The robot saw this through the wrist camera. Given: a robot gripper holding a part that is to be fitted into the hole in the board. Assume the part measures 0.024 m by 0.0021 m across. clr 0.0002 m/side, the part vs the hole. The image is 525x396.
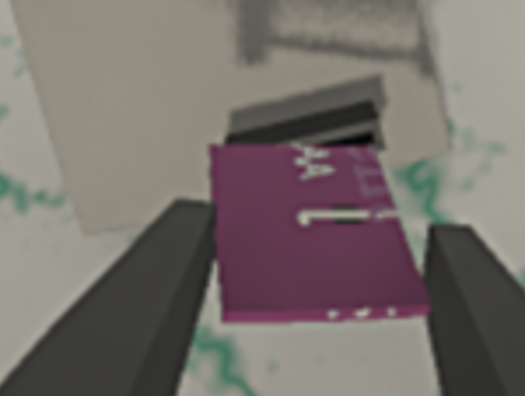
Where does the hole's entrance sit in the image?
(301, 155)
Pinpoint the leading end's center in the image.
(291, 151)
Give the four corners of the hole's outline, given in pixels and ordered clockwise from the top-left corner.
(227, 164), (372, 129), (376, 144), (231, 179)
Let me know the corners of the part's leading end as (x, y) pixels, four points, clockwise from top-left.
(208, 143), (374, 145), (371, 157), (207, 155)
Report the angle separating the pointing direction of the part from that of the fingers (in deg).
23°
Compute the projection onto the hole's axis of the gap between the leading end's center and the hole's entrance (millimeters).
15.4 mm
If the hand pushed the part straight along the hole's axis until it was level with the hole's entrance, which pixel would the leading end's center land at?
(293, 122)
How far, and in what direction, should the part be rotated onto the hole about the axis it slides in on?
20 degrees counterclockwise
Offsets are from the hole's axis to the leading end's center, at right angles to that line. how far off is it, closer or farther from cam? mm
closer, 5.5 mm
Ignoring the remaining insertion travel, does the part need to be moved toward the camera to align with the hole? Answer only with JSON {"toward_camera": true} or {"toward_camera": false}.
{"toward_camera": false}
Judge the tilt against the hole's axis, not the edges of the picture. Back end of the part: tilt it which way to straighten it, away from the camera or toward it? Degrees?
Toward the camera, 19°
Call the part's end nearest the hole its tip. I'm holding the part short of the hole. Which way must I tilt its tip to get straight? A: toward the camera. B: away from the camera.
B
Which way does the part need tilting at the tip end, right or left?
Right
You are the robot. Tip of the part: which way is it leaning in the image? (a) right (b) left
b
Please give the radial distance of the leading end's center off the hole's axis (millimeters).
5.7 mm
